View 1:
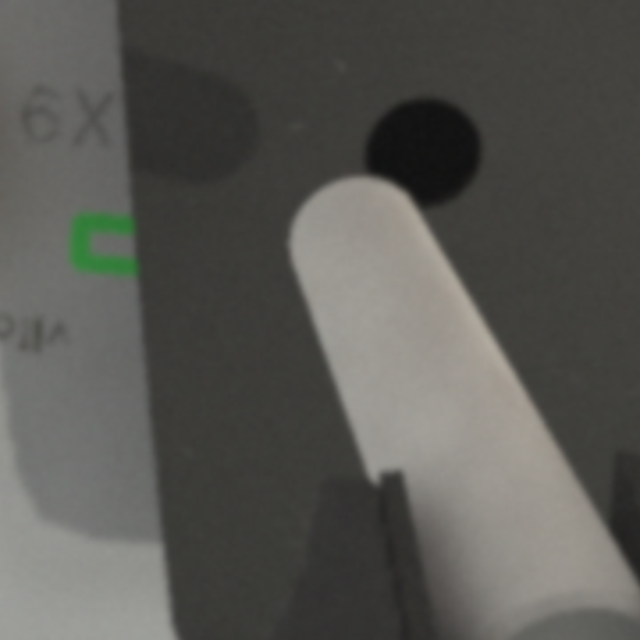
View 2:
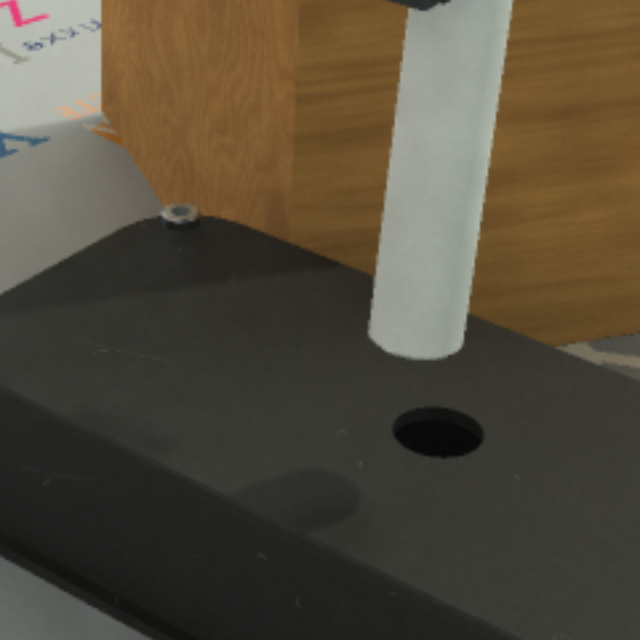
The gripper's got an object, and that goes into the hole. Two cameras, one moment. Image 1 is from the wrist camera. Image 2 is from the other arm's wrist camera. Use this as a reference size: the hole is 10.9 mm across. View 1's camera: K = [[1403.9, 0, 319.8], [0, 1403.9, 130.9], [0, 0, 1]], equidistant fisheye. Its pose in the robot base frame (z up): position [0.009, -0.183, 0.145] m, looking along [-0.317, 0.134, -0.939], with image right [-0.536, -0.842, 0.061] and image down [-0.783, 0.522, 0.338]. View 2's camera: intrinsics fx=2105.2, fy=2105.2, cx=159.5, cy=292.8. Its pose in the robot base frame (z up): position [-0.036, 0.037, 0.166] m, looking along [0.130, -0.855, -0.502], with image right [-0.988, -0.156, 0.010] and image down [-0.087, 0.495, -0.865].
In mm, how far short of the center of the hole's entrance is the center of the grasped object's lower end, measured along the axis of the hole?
16 mm
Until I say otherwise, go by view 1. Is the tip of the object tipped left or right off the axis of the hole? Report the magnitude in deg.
Left, 5.8°
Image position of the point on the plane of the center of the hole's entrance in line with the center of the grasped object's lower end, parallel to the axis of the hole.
[339, 163]
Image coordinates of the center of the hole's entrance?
[423, 154]
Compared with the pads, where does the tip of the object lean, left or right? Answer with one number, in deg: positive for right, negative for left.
-5.9
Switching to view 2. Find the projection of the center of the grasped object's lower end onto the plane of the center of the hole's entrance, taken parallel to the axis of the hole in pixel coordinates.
[405, 461]
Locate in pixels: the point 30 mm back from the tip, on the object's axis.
[449, 88]
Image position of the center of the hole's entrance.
[438, 432]
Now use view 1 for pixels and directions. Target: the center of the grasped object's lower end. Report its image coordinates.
[354, 236]
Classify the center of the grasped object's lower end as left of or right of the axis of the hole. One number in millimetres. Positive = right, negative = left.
-8
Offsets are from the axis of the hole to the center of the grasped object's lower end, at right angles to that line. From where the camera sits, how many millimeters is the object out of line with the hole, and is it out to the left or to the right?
8 mm, to the left
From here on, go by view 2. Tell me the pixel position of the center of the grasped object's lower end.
[415, 341]
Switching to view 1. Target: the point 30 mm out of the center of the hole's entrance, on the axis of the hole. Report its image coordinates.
[477, 302]
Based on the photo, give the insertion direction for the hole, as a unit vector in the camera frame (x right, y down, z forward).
[-0.06, -0.34, 0.94]
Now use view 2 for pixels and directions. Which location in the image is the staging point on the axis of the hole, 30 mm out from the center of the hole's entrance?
[458, 208]
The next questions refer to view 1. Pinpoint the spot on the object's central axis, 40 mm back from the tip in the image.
[489, 522]
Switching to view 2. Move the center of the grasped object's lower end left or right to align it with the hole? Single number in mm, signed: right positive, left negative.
4
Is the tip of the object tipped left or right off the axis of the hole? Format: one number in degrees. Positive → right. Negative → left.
-2.6
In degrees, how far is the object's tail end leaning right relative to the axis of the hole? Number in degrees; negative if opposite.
2.6
